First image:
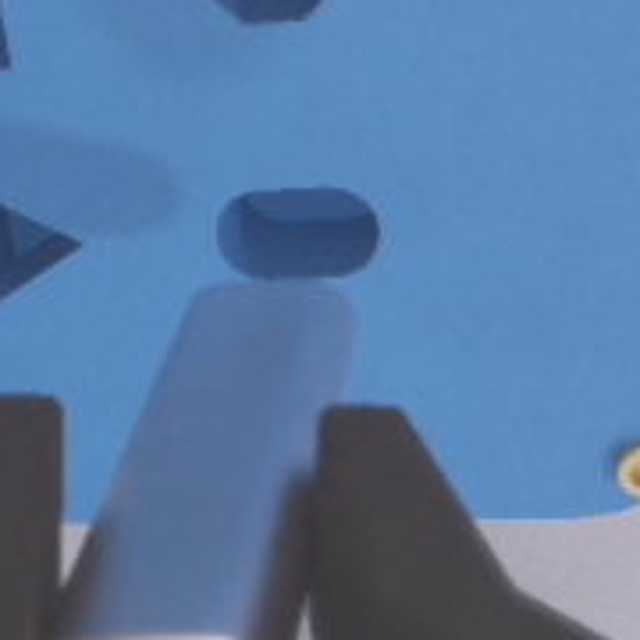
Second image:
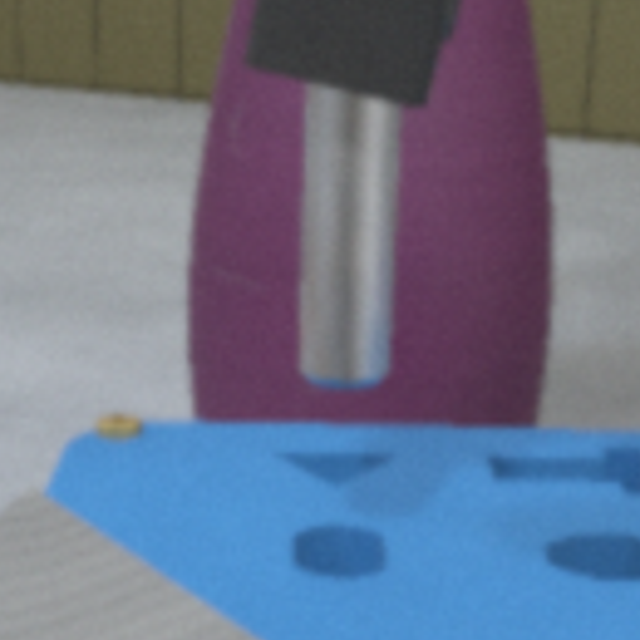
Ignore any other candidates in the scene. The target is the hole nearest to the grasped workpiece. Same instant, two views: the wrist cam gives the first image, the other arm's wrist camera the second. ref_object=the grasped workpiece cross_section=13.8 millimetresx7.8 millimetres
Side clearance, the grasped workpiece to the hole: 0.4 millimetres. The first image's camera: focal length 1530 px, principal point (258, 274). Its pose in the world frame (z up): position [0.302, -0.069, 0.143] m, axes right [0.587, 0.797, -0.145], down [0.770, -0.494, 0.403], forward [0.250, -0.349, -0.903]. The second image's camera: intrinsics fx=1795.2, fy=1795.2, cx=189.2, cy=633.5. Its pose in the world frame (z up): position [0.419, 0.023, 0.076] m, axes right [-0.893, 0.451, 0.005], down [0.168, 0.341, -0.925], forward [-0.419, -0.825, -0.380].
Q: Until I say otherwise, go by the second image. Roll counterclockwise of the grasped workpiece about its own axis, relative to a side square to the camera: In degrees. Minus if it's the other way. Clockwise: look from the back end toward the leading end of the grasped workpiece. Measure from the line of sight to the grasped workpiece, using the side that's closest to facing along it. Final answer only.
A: 2
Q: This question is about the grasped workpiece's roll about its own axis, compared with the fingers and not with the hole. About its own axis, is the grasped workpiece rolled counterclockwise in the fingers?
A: Yes
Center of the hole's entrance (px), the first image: (297, 234)
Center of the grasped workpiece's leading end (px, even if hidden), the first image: (271, 321)
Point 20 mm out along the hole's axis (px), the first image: (265, 333)
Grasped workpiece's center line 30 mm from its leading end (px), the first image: (203, 534)
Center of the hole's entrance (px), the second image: (339, 550)
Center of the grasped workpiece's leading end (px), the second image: (342, 371)
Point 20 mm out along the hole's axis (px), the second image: (347, 339)
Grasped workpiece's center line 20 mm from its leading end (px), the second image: (351, 142)
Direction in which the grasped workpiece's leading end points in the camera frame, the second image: [0.00, 0.92, 0.38]
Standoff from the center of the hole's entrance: 17.1 mm
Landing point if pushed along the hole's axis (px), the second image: (335, 550)
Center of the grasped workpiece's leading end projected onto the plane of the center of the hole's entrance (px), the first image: (297, 238)
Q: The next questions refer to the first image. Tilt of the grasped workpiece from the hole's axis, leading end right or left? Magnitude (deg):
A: 0 deg
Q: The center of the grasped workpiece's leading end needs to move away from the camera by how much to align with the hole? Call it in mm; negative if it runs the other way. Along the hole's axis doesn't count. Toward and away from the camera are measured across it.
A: -0.3
